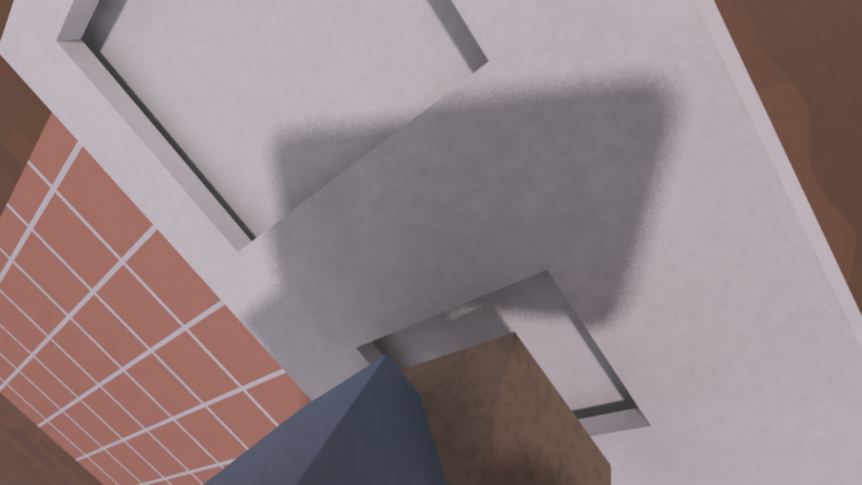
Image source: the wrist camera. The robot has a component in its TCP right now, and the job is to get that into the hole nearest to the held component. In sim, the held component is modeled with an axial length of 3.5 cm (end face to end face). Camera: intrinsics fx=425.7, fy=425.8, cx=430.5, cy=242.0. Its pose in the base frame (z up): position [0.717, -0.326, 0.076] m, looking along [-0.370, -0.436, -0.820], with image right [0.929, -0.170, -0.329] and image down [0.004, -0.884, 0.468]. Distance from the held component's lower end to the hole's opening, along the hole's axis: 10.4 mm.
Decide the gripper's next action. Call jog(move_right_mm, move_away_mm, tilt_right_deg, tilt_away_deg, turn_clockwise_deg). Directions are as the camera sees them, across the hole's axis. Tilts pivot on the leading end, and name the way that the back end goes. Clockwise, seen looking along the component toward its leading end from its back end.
jog(2.2, 0.1, 0, 0, 0)
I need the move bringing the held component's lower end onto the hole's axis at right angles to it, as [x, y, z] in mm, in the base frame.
[2.0, -0.8, 0.0]
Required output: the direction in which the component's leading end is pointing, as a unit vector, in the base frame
[0.00, 0.01, -1.00]
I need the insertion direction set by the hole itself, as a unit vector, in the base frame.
[0.00, 0.00, -1.00]
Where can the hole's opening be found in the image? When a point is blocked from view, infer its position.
(488, 383)
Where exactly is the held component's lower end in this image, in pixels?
(463, 423)
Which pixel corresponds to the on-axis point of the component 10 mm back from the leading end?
(446, 477)
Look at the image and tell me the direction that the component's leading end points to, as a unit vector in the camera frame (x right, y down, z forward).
[0.33, -0.47, 0.82]
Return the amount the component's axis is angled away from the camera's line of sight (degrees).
54 deg
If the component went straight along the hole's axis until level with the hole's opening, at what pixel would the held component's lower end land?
(478, 378)
